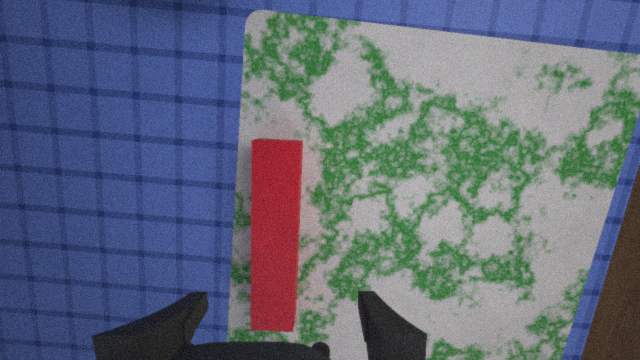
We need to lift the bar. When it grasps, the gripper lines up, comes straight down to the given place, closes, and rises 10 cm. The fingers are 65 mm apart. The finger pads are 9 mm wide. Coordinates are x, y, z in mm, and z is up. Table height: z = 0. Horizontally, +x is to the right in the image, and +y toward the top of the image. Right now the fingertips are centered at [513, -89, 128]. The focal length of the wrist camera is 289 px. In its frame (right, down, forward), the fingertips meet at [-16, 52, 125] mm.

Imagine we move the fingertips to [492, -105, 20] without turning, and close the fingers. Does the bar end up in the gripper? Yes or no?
Yes

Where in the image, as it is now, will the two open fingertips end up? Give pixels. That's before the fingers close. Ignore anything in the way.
[235, 238] and [315, 237]
